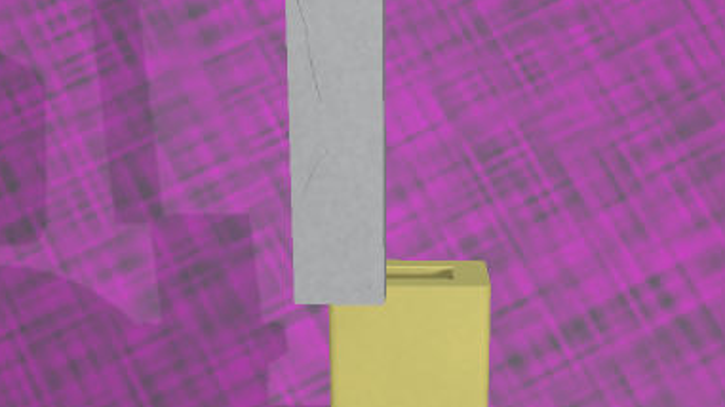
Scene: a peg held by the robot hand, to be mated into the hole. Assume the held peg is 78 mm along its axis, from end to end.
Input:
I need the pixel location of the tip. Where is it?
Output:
(341, 297)
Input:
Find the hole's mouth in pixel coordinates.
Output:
(410, 272)
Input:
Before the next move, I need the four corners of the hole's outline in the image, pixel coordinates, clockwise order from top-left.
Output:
(370, 266), (451, 266), (452, 278), (366, 278)
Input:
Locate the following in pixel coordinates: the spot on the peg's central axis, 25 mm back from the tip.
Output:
(337, 34)
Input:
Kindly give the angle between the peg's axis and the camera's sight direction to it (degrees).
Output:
77°
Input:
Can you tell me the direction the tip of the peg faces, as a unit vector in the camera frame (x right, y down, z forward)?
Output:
[0.00, 0.96, 0.27]
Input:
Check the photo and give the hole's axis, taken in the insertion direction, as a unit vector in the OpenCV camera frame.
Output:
[0.00, 0.96, 0.27]
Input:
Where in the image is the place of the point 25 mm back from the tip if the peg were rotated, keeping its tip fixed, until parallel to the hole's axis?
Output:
(337, 34)
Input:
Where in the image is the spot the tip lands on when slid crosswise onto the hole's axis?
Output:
(410, 260)
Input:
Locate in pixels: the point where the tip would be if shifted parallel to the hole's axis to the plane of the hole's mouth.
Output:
(342, 311)
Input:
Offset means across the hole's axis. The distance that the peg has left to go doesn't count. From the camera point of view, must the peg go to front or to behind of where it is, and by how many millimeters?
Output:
To behind, 19 mm
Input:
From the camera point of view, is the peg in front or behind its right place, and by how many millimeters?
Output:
In front, 19 mm
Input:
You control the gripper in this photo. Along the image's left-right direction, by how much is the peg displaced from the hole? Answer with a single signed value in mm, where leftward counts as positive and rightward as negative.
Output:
+7 mm
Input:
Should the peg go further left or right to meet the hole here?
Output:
right
